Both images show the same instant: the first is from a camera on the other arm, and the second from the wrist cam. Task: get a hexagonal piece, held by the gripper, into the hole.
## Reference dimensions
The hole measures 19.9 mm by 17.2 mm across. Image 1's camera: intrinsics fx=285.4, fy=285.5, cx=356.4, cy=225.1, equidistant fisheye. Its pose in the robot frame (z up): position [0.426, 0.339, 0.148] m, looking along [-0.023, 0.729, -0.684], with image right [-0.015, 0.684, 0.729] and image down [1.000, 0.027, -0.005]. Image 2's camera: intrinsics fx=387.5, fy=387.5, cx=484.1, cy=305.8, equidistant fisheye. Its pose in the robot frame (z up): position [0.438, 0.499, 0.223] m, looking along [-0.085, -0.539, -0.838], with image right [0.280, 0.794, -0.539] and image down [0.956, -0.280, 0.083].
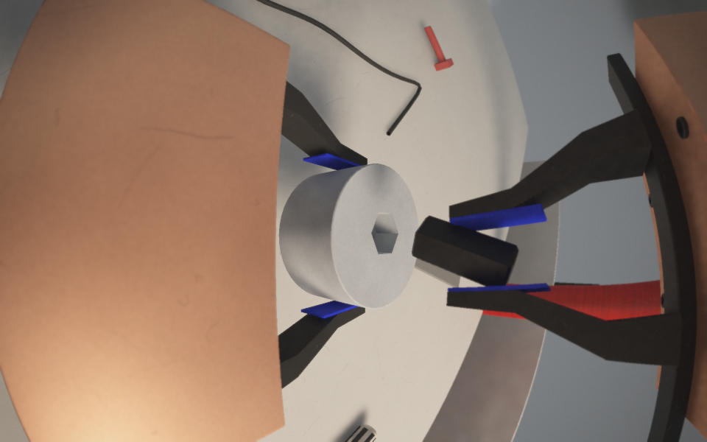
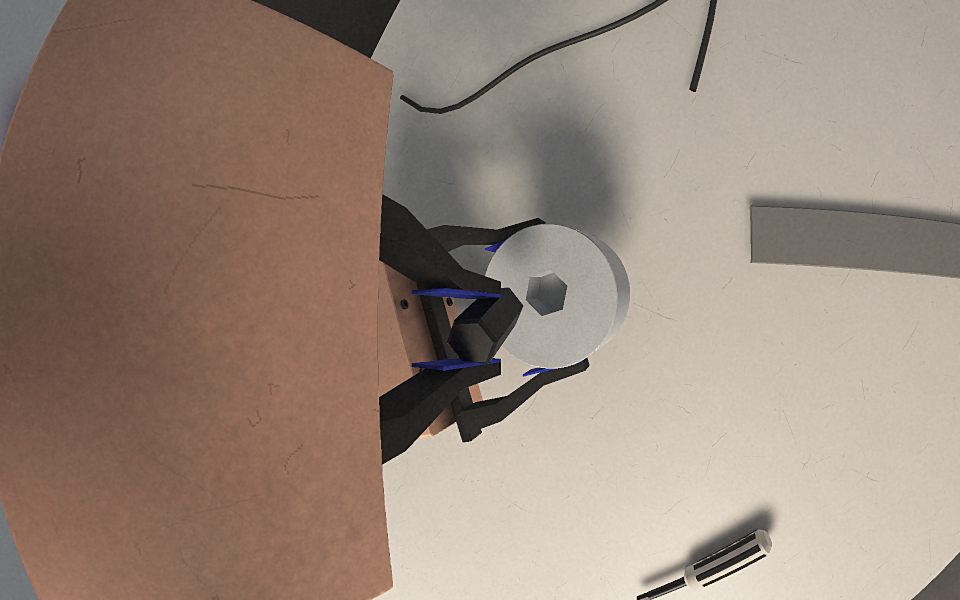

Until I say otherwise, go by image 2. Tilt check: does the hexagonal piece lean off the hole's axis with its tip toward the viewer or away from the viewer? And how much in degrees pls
8° away

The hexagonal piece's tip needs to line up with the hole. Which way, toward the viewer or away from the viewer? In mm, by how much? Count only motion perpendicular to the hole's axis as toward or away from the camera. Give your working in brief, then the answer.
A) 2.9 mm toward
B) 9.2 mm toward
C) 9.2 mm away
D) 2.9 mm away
Image 2: tip at x=502, y=306, hole at x=546, y=293
Image 1: tip at x=421, y=237, hole at x=385, y=233
Let g be the gap along the axis, d the offset away from image 2's camera, and s the offset downward in image 2
s ≈ 2.8 mm
In image 2 it looks 16.8 mm out along the axis: 0.37 g + 0.93 d - 0.02 s = 16.8
In image 1 it looks 12.8 mm out along the axis: 0.82 g - 0.57 d - 0.1 s = 12.8
Solving: g = 22.4 mm, d = 9.2 mm
So: B

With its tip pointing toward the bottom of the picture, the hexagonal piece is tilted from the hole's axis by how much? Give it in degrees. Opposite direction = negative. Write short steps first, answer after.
Tip at x=502, y=306
30 mm back along its center line: x=474, y=339
If it were straight, that would be at x=456, y=313
The difference has a component of 27.8 px toward the bottom of the picture
At about 3.24 px/mm, that's 27.8 / 3.24 = 8.6 mm
Its back end leans asin(8.6 / 30) = 17° that way, so its tip points toward the top of the picture
So: -17

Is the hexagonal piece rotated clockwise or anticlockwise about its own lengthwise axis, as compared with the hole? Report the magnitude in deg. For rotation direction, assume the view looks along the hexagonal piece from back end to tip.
15° clockwise

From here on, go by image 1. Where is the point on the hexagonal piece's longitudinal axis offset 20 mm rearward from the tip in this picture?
x=474, y=257

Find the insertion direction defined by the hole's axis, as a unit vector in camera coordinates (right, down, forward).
[-0.75, 0.00, 0.66]

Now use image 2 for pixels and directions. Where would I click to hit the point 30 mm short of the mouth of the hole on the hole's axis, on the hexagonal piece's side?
x=514, y=296

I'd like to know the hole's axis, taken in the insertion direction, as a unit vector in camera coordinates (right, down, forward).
[0.51, -0.07, 0.86]

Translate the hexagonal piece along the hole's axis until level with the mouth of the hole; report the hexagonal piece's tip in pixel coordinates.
x=527, y=302

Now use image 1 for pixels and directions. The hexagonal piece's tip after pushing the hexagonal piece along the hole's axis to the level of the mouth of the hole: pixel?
x=371, y=236
